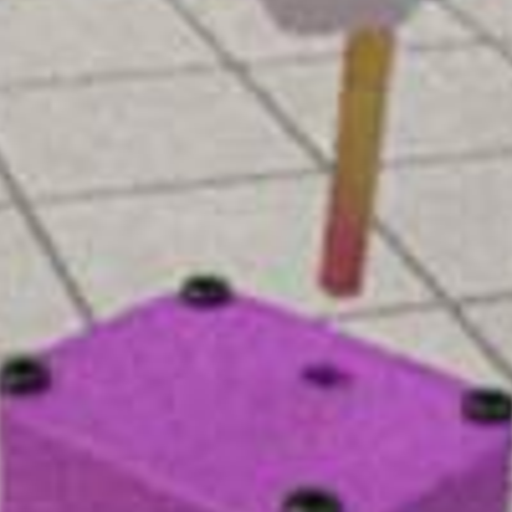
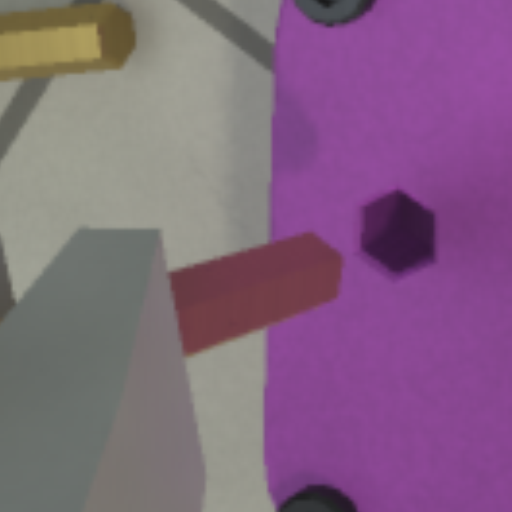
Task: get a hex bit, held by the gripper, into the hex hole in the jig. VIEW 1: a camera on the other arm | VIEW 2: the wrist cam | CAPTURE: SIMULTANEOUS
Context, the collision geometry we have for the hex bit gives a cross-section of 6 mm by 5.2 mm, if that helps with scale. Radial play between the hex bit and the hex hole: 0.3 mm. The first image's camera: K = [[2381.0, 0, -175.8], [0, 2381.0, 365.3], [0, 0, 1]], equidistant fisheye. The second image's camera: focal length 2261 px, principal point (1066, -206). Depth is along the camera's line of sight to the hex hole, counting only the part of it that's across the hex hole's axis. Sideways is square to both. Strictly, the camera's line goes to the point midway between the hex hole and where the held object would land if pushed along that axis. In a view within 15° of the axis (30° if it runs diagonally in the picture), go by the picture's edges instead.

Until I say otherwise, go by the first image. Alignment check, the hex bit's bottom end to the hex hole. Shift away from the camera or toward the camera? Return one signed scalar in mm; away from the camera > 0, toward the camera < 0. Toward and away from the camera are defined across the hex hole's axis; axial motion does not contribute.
-1

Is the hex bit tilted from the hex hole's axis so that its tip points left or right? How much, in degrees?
Left, 4°

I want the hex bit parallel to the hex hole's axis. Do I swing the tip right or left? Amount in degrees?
Right, 4°

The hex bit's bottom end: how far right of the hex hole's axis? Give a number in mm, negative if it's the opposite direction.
1

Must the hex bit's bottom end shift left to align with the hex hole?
Yes

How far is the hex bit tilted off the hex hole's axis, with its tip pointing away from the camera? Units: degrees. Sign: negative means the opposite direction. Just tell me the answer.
13

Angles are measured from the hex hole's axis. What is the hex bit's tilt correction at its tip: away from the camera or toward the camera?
The tip needs 13° toward the camera.

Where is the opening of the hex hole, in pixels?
(329, 374)

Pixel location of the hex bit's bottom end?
(340, 287)

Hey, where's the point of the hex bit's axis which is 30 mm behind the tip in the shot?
(367, 66)

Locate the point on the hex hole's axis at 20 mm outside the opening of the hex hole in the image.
(335, 215)

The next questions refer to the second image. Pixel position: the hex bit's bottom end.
(307, 272)

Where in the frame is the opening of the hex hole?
(394, 233)

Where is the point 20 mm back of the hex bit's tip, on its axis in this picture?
(193, 310)

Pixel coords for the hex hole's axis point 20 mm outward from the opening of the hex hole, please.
(258, 315)

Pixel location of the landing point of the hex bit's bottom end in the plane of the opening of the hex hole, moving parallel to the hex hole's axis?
(375, 232)

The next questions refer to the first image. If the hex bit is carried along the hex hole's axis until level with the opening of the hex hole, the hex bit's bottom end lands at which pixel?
(337, 369)

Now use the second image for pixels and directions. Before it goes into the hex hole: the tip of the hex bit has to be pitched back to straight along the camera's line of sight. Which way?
Toward the lens

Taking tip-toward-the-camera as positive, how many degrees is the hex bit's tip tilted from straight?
-12 degrees
